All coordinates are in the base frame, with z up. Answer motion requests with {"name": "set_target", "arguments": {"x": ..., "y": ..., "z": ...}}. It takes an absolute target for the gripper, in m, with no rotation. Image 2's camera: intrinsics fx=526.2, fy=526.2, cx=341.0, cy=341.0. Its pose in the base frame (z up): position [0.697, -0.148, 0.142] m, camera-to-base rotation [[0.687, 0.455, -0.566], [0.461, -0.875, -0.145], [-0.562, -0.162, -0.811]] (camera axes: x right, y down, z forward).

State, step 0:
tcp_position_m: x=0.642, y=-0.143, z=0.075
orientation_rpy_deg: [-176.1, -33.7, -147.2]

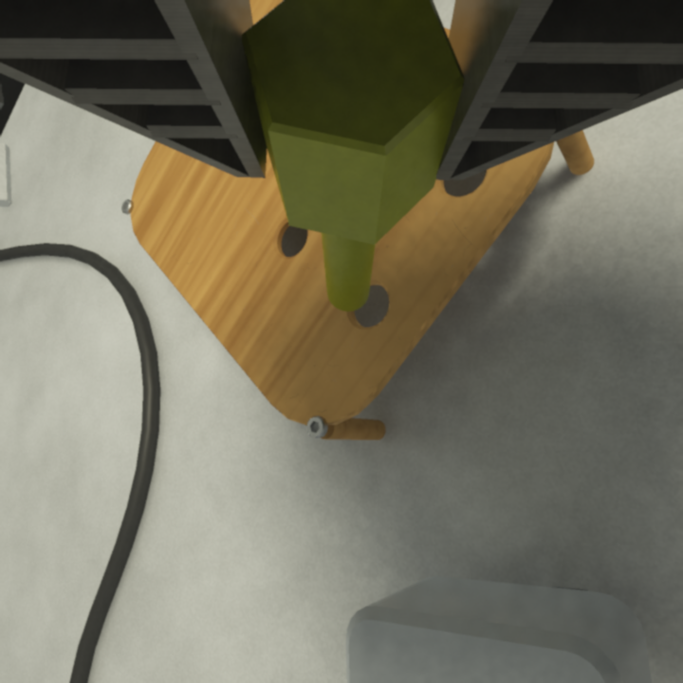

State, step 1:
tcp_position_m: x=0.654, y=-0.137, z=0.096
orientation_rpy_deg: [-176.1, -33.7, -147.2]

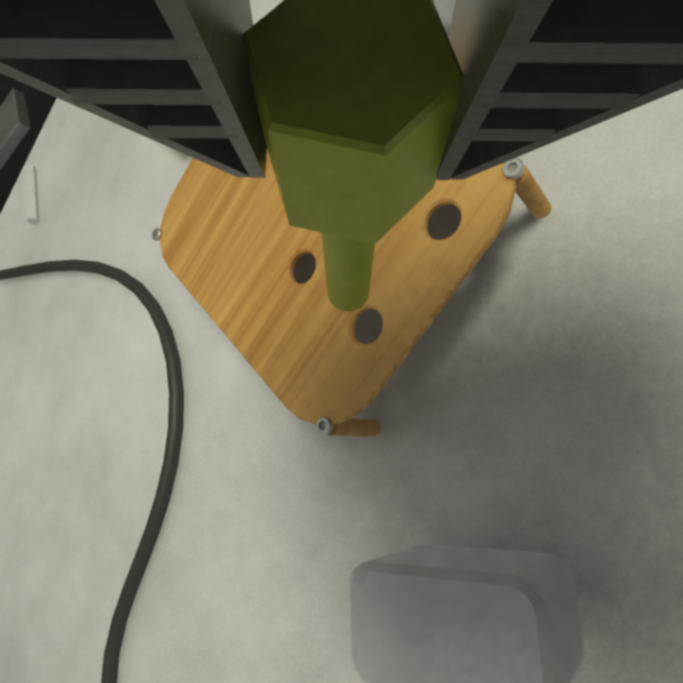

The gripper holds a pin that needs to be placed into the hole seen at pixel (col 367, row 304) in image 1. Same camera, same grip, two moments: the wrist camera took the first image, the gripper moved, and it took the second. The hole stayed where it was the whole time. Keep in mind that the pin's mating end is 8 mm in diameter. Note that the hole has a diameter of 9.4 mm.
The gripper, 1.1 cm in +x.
{"name": "set_target", "arguments": {"x": 0.665, "y": -0.137, "z": 0.096}}
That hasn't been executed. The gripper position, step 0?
x=0.642, y=-0.143, z=0.075
